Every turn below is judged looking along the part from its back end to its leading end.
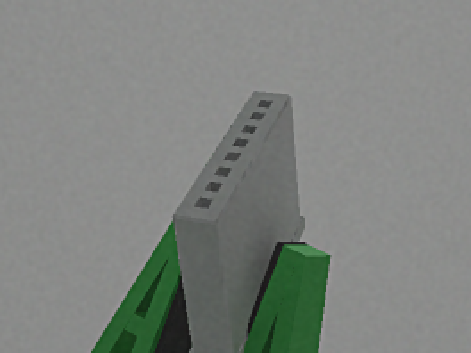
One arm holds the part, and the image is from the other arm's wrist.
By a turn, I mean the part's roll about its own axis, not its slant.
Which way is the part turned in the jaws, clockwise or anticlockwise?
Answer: clockwise
